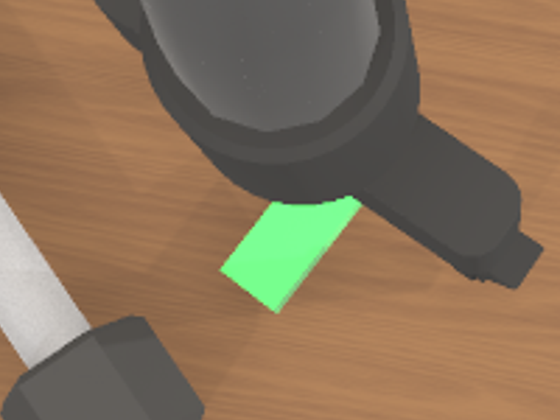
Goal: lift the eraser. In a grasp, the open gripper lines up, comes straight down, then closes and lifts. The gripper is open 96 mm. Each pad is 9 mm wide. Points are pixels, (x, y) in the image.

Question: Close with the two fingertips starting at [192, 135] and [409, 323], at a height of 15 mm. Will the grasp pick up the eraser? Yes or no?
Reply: No
